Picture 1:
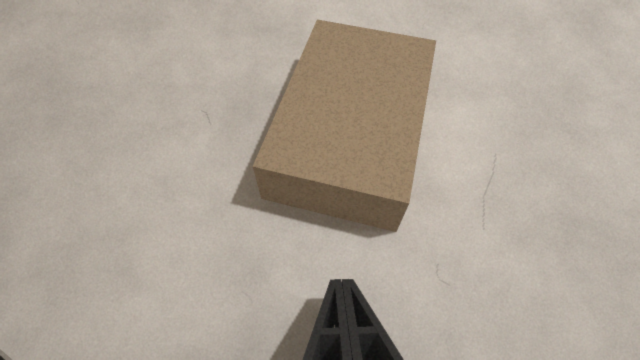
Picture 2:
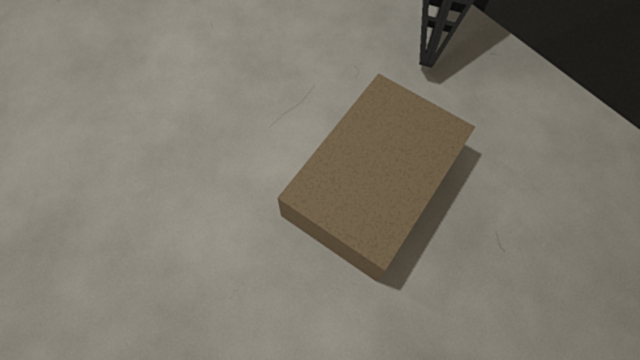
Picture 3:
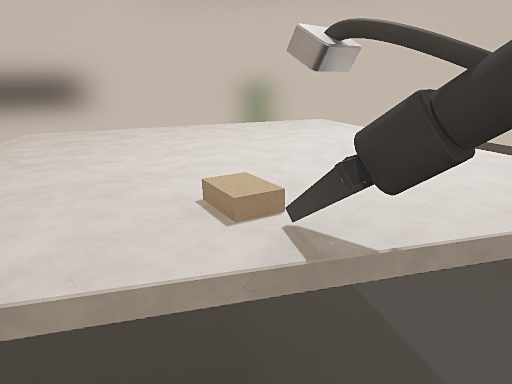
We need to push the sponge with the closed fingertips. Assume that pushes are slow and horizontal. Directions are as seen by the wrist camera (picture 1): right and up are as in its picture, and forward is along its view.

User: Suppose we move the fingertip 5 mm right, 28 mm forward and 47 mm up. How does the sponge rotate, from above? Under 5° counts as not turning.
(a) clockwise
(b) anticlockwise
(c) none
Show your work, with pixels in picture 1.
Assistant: The push goes from (341, 297) to (348, 175).
In picture 1, it goes mostly up.
The center of mass is at (353, 115).
The push's line passes through the center of mass.
Pushing up, through the center of mass, slides it with almost no turn.
Answer: c
